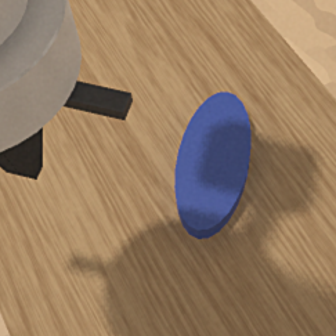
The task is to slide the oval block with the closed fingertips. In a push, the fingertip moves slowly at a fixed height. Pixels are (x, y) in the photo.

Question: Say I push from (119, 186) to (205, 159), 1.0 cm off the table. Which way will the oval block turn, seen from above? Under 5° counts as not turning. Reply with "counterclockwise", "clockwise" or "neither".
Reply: neither
